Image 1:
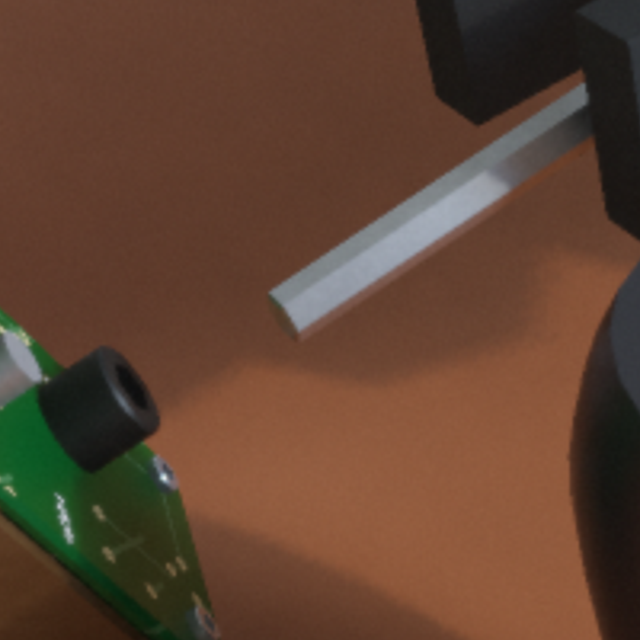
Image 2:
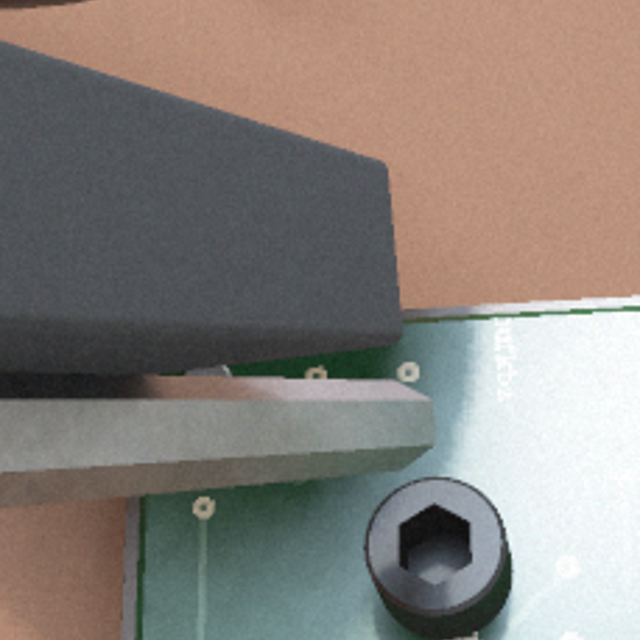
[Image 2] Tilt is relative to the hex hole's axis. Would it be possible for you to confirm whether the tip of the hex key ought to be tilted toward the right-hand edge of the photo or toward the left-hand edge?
It ought to be tilted toward the left-hand edge.
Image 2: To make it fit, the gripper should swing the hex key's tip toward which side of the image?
Left
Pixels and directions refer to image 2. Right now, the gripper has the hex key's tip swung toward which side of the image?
Right
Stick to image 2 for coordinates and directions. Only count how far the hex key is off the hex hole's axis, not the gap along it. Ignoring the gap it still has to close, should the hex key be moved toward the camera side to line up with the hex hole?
Yes
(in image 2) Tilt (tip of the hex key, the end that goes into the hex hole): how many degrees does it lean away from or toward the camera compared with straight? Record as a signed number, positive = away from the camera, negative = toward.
14°
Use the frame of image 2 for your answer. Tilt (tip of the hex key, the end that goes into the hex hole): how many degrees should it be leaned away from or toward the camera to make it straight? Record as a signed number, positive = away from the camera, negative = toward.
-14°
